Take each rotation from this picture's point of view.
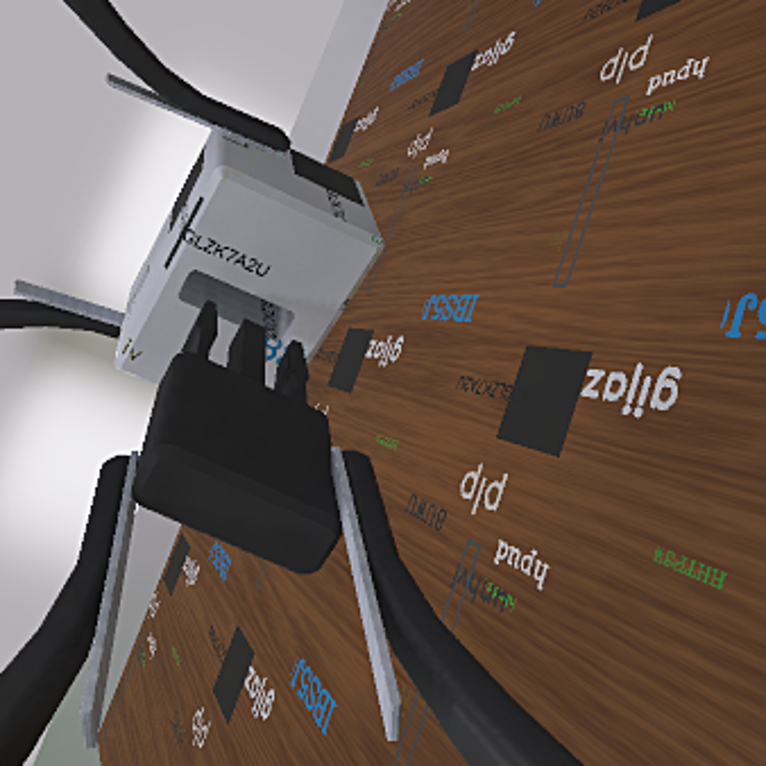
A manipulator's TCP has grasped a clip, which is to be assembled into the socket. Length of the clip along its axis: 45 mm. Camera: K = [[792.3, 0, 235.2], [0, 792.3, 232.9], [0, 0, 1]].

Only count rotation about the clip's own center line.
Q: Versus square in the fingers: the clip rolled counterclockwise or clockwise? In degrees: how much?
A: clockwise, 27°
